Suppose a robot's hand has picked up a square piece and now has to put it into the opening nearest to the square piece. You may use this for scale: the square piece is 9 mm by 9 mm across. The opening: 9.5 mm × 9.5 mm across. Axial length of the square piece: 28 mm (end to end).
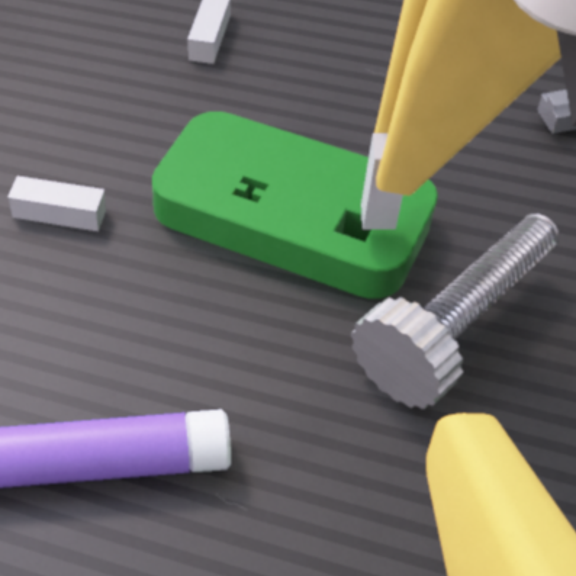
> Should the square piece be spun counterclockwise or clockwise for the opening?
Clockwise
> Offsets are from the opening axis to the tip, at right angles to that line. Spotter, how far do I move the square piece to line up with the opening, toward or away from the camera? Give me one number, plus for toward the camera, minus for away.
-2 mm
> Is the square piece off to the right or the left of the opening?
It's off to the right.
